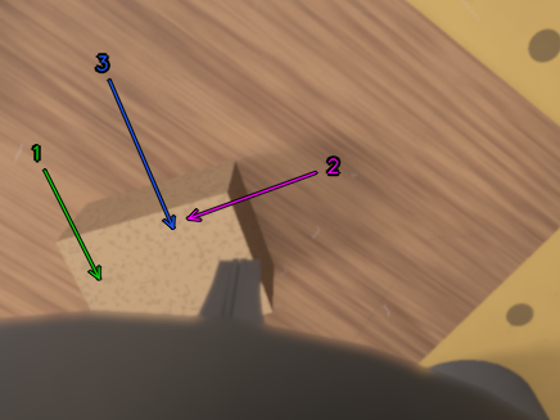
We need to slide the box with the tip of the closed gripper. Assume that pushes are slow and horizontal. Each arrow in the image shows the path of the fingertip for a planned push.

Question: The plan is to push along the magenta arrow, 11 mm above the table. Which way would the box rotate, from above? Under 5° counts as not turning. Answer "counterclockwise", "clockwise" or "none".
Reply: counterclockwise
